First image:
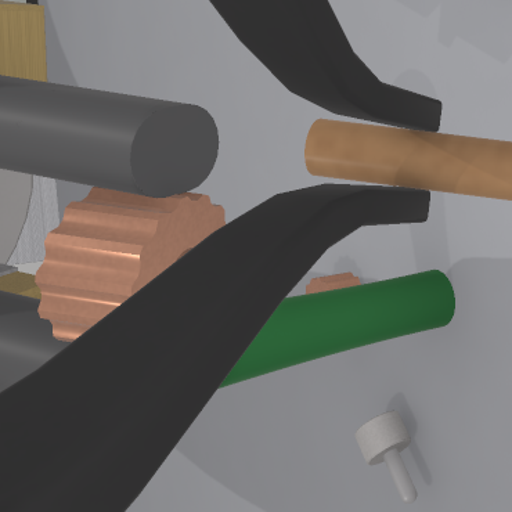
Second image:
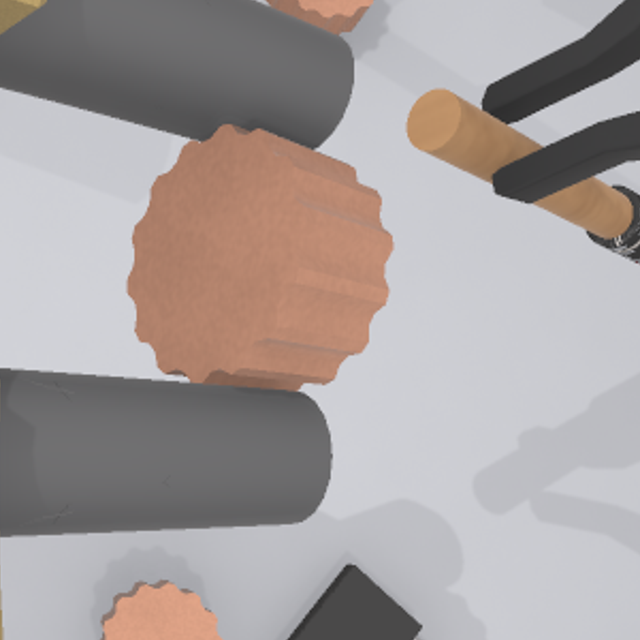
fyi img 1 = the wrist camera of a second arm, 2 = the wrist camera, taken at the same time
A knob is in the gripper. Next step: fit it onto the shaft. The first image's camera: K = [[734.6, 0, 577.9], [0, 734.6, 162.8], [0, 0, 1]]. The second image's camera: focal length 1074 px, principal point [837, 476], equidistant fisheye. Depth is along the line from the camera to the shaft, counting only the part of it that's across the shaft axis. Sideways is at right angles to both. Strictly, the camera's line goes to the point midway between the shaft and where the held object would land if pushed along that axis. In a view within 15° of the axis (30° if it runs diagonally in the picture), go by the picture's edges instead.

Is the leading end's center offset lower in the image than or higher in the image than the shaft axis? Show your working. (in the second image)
Leading end at [300, 274], shaft at [433, 119]
Gap along the axis ≈ 20.7 mm
Pushed straight on, it lands at [410, 301]
Its miss has a component of 178.4 px down in the image
Scale that way ≈ 8.26 px/mm
Offset = 178.4 / 8.26 = 21.6 mm
Final answer: Lower
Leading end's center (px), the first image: [187, 275]
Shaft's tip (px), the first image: [318, 147]
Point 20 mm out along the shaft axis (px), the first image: [184, 130]
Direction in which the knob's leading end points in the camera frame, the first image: [0.99, 0.12, -0.08]
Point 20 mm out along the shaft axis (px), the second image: [335, 68]
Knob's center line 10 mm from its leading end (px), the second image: [236, 258]
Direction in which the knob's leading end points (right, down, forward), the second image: [0.21, 0.00, 0.98]
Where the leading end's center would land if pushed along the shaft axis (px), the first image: [318, 293]
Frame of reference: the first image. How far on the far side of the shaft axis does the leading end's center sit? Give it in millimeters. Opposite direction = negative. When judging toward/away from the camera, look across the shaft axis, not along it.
9.1
